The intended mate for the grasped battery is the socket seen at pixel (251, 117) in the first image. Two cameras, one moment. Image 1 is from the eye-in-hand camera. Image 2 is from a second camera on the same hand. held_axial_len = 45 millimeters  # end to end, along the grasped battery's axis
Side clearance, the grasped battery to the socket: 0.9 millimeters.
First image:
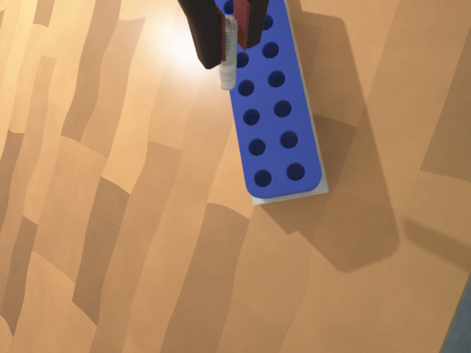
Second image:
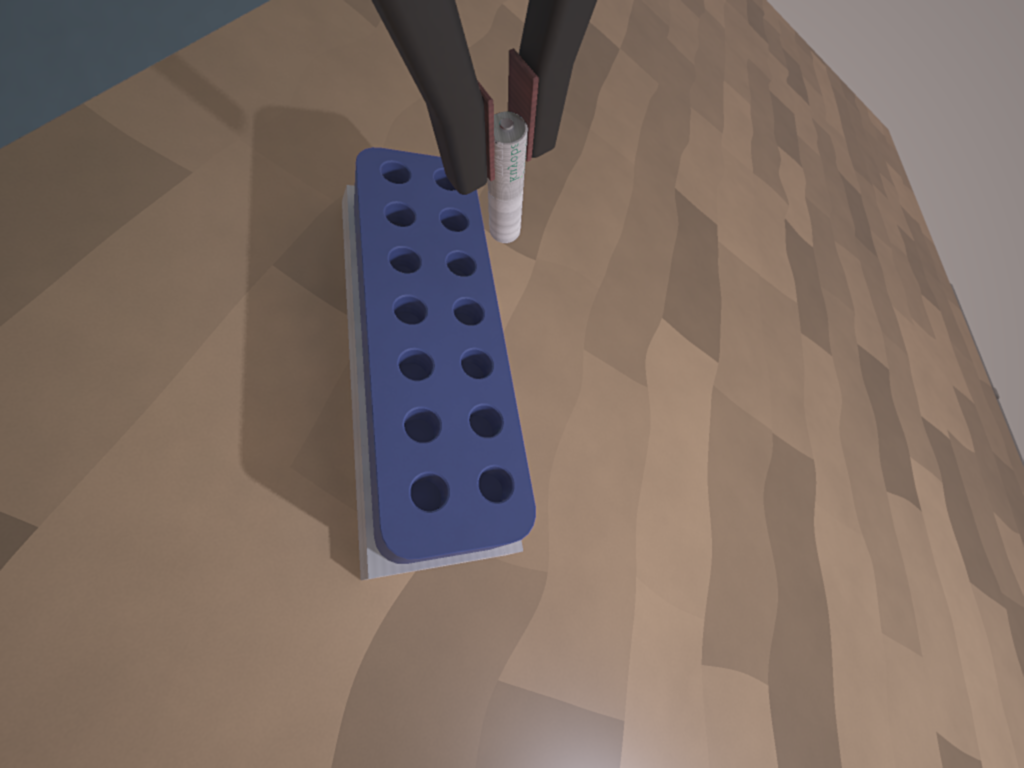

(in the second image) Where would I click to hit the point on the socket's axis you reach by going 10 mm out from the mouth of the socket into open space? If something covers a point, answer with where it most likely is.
(467, 247)
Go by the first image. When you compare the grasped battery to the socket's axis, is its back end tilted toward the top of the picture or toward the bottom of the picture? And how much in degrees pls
Up, 9.3°
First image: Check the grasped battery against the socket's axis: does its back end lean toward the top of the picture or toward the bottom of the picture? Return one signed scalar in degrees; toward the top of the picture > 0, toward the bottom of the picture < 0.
9.3
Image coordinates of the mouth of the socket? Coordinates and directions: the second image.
(461, 263)
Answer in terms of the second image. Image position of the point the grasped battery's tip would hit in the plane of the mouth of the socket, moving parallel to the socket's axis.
(478, 288)
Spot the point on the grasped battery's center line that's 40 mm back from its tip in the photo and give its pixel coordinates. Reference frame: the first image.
(226, 30)
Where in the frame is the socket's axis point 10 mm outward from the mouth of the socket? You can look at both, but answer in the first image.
(248, 112)
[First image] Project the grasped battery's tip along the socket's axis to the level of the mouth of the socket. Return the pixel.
(241, 104)
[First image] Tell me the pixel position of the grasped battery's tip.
(227, 83)
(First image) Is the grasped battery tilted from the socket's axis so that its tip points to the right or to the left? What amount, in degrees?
Left, 17.5°
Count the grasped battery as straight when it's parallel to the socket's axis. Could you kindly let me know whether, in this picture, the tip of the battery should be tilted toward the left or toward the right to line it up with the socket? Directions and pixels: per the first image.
The tip should be tilted toward the right.
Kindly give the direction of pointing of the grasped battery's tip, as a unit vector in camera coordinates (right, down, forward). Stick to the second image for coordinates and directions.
[-0.02, 0.26, 0.97]
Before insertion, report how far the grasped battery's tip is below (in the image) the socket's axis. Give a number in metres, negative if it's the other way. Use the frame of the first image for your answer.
-0.0105
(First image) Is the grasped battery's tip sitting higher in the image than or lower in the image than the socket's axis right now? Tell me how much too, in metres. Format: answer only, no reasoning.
Higher, 0.0105 m
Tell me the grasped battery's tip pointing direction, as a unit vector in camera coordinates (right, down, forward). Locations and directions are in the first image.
[-0.02, 0.26, 0.97]
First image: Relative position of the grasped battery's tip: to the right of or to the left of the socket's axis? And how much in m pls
Left, 0.0074 m
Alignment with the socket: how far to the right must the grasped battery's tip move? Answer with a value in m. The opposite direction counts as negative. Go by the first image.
0.0074
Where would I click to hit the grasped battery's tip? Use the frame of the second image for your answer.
(504, 230)
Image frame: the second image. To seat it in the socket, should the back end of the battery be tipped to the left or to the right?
right
